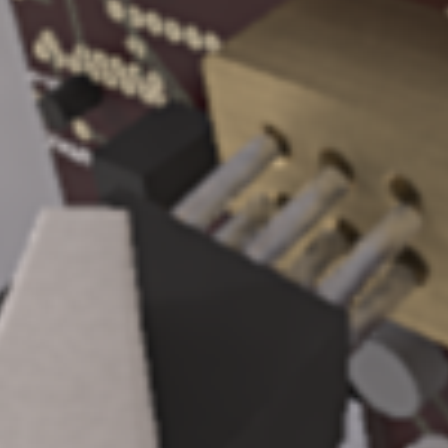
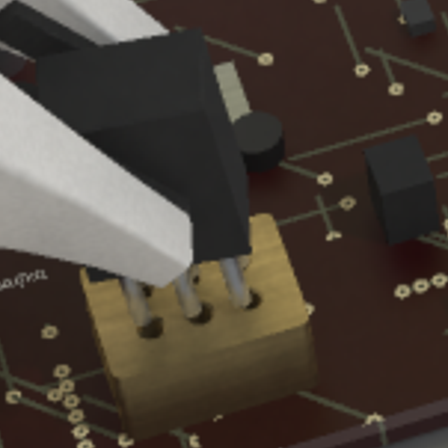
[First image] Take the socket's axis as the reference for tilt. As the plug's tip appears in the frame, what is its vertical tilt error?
Tip tilted up

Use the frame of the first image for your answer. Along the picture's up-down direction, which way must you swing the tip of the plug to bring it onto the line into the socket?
Downward

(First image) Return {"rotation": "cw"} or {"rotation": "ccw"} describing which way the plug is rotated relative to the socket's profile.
{"rotation": "cw"}

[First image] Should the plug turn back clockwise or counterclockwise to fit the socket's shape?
counterclockwise

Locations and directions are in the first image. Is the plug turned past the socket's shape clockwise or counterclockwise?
clockwise
